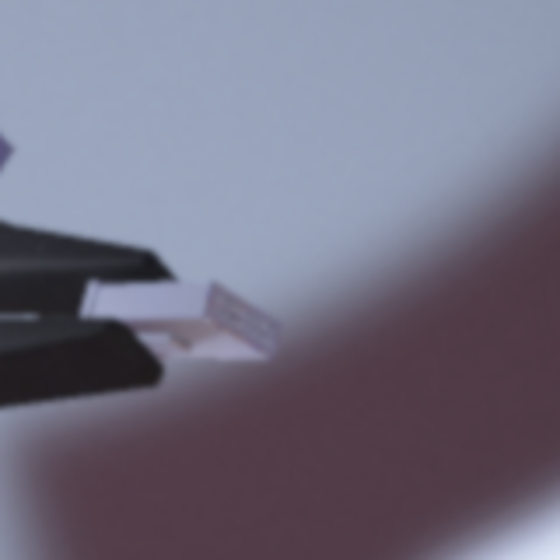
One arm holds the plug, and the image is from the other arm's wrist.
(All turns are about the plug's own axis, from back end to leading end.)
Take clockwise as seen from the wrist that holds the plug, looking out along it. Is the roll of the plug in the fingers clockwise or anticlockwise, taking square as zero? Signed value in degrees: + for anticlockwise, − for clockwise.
-17
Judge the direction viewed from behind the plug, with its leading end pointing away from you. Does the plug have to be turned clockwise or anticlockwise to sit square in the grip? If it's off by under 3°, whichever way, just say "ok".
anticlockwise
